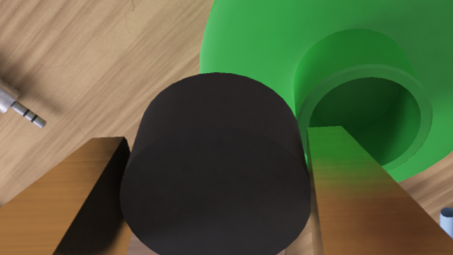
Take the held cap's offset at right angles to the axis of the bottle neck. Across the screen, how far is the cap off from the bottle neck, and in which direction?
29 mm to the left
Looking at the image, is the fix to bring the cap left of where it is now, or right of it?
The fix is to bring it right.
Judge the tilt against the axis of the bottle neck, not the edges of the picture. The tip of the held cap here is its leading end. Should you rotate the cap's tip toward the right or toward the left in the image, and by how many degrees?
Toward the right, 4°
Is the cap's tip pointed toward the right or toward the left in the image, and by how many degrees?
Toward the left, 4°
